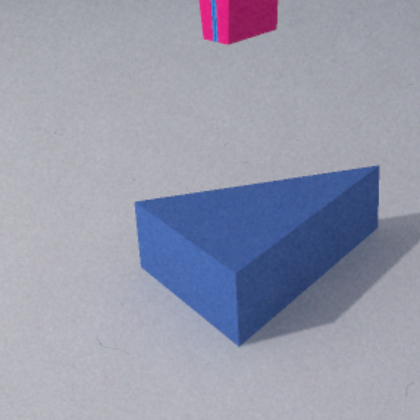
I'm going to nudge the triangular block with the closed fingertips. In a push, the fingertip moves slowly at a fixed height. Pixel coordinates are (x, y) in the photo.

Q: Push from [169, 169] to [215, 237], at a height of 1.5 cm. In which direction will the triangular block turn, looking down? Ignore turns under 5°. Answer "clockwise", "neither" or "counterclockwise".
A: counterclockwise

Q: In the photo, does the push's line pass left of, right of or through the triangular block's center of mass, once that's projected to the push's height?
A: Left of it

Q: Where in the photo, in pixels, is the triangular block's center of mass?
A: [254, 243]

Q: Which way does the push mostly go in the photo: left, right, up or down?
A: down
